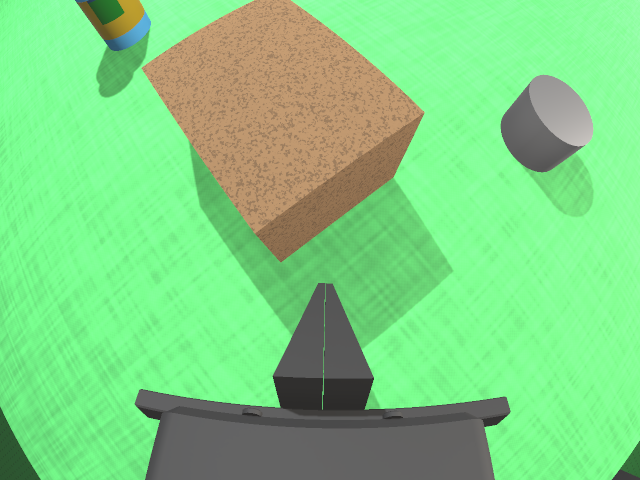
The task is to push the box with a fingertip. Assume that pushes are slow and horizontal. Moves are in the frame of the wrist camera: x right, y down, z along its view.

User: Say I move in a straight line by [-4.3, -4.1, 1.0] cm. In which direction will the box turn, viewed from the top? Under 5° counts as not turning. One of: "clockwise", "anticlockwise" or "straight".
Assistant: clockwise

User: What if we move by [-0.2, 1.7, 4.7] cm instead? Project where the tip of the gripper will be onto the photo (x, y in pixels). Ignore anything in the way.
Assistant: [319, 313]

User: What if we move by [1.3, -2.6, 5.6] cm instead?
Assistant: [348, 228]
